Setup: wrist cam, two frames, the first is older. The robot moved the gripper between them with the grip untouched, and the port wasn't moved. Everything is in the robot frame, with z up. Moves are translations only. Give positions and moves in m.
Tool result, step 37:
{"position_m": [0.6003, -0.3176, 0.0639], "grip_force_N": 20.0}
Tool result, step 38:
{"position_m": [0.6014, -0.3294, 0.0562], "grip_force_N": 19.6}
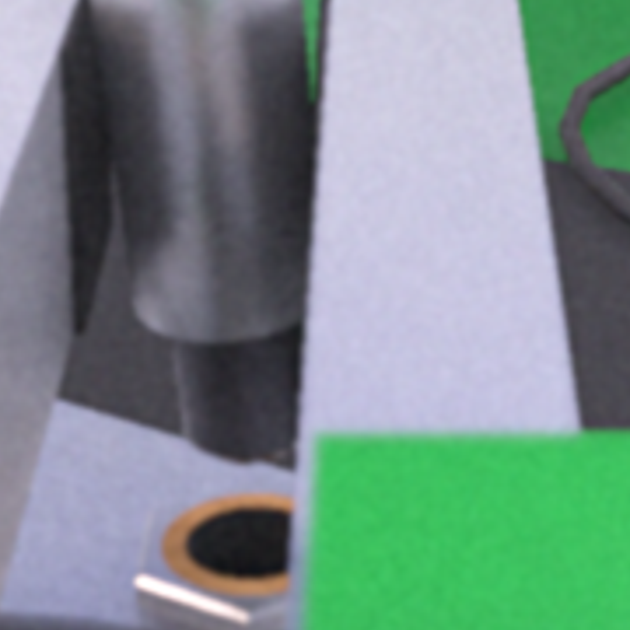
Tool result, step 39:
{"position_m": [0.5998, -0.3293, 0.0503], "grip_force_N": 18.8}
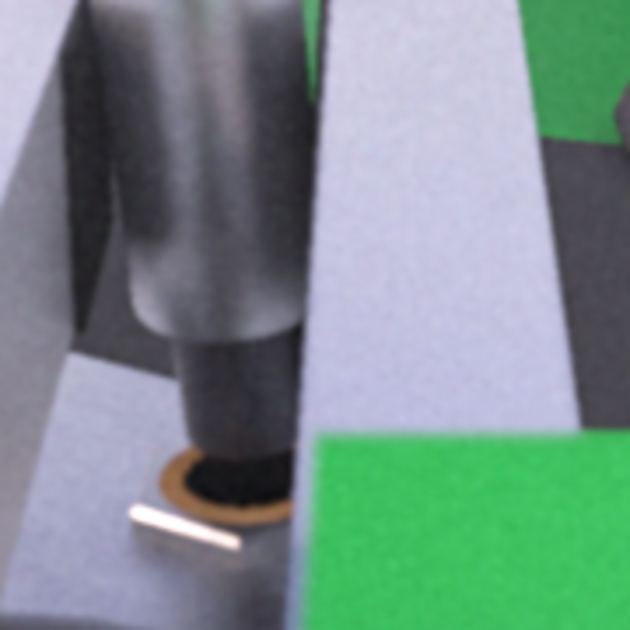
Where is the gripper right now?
[0.5998, -0.3293, 0.0503]
